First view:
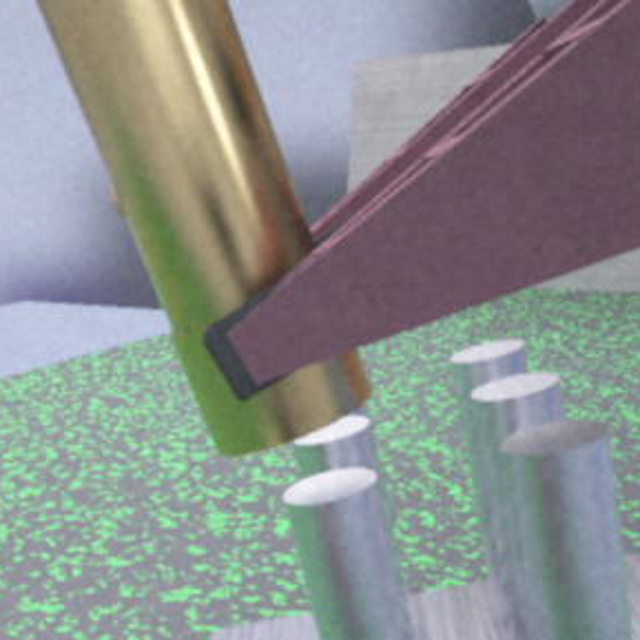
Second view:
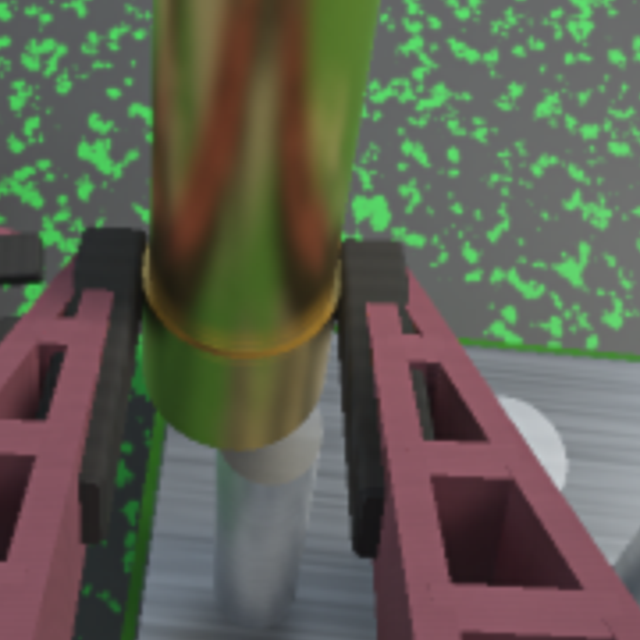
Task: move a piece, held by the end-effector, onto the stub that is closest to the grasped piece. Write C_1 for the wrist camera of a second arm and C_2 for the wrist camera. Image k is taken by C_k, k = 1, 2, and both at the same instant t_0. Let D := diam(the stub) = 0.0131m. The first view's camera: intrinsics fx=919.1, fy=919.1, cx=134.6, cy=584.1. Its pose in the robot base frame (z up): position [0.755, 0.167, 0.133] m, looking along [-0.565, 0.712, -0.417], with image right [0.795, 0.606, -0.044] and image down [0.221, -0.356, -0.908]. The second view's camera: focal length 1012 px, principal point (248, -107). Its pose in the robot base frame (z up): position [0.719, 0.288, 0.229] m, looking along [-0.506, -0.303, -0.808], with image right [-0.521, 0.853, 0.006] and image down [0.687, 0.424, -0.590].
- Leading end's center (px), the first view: (293, 422)
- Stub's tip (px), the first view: (329, 486)
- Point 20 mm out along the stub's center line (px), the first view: (296, 345)
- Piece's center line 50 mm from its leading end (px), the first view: (140, 25)
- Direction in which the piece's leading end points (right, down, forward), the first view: [0.41, 0.86, 0.30]
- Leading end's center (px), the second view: (234, 360)
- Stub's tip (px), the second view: (269, 427)
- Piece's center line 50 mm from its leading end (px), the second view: (262, 29)
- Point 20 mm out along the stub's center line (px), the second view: (276, 347)
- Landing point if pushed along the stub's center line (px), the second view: (232, 404)
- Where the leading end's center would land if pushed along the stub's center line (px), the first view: (312, 501)
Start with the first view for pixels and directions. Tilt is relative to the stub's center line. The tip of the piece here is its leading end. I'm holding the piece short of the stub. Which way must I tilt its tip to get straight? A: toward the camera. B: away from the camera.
B
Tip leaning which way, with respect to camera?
Toward the camera.
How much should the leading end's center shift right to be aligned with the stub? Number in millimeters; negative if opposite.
3
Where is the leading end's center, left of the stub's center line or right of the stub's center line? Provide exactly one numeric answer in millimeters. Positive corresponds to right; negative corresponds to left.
-3
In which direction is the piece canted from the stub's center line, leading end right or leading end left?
Right
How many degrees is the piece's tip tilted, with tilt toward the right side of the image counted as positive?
7.4°
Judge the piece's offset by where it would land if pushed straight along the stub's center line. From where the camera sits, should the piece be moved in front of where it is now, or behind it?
behind
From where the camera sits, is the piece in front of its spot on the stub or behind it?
in front
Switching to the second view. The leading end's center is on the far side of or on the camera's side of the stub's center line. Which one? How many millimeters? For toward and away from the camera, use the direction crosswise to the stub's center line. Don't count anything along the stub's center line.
Far side, 2 mm
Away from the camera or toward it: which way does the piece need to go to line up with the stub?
toward
